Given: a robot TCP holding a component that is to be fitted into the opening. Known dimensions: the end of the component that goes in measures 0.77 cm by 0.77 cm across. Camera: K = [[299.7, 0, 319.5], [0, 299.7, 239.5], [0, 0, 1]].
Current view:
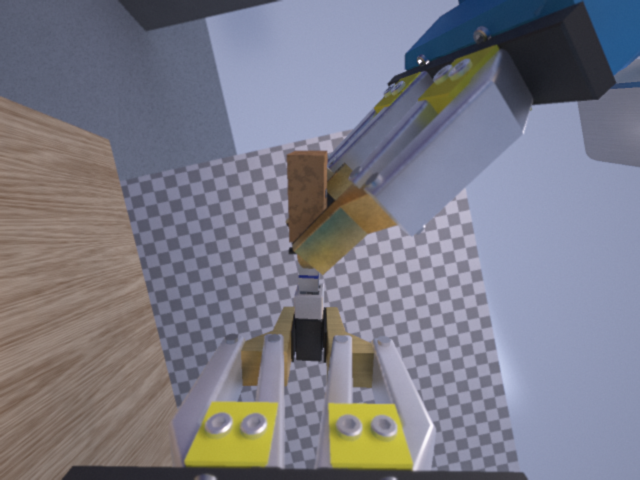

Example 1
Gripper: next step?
It's lined up and straight, so slide it straight in.
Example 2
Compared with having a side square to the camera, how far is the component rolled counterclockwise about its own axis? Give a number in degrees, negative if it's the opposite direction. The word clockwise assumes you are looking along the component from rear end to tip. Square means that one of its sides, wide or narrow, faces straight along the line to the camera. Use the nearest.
-6
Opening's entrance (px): [309, 289]
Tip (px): [309, 287]
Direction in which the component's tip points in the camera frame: [-0.01, 0.94, 0.35]
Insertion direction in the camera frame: [-0.01, 0.94, 0.35]
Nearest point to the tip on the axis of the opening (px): [309, 287]
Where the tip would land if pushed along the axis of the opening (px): [309, 289]
